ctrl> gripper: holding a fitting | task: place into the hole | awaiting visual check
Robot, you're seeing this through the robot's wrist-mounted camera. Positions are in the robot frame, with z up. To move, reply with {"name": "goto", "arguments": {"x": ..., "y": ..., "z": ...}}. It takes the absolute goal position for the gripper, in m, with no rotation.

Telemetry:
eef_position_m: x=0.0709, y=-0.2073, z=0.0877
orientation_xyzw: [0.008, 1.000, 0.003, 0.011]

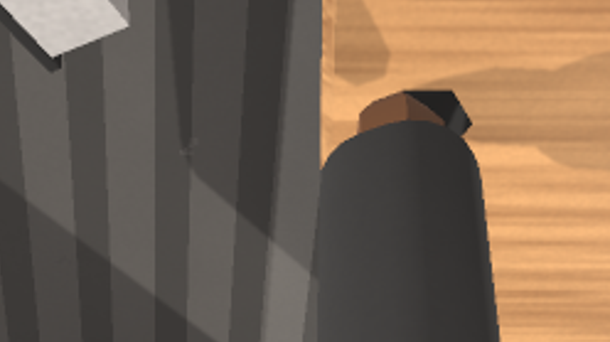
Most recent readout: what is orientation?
[0.008, 1.000, 0.003, 0.011]
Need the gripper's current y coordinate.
-0.2073 m
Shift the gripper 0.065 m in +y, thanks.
{"name": "goto", "arguments": {"x": 0.0709, "y": -0.1423, "z": 0.0877}}
